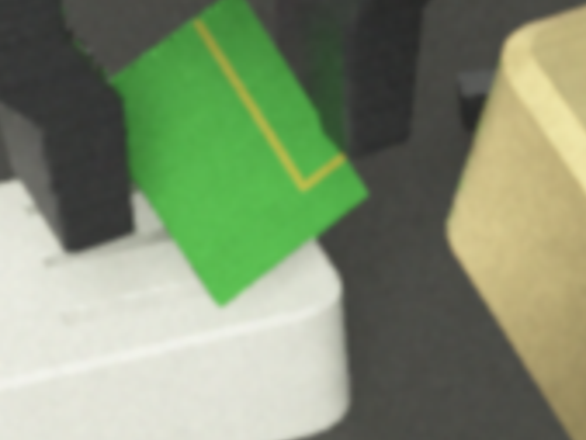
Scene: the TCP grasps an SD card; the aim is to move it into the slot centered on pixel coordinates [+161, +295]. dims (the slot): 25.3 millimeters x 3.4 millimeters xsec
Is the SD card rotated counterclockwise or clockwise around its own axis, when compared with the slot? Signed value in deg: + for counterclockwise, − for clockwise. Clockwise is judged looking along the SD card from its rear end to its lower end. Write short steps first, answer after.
Across its lower end, its midline runs from [218, 308] to [365, 194]
Matched to the slot, that would run from [214, 304] to [370, 197]
So it's rolled about 9° counterclockwise
Answer: 9

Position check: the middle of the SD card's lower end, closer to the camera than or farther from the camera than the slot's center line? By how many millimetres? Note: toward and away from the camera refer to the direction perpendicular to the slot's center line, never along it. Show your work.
Lower end at [293, 250], slot at [161, 295]
Gap along the axis ≈ 4.6 mm
Pushed straight in, it lands at [295, 281]
Its miss has a component of 0.2 px farther from the camera
Scale that way ≈ 4.31 px/mm
Offset = 0.2 / 4.31 = 0.0 mm
Answer: 0.0 mm

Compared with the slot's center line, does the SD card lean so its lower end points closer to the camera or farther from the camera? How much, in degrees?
closer, 9 degrees

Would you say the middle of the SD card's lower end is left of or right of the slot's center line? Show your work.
Lower end at [293, 250], slot at [161, 295]
Gap along the axis ≈ 4.6 mm
Pushed straight in, it lands at [295, 281]
Its miss has a component of 135.2 px right
Scale that way ≈ 7.8 px/mm
Offset = 135.2 / 7.8 = 17.3 mm
Answer: right

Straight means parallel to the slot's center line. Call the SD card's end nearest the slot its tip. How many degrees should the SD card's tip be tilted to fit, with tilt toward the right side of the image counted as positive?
-26°

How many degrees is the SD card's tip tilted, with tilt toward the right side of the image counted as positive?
26°
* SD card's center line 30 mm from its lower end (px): [168, 58]
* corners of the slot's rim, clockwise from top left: [62, 310], [252, 267], [259, 281], [67, 324]
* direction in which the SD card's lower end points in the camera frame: [0.53, 0.83, 0.16]
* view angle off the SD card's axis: 69 degrees
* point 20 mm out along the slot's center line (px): [145, 157]
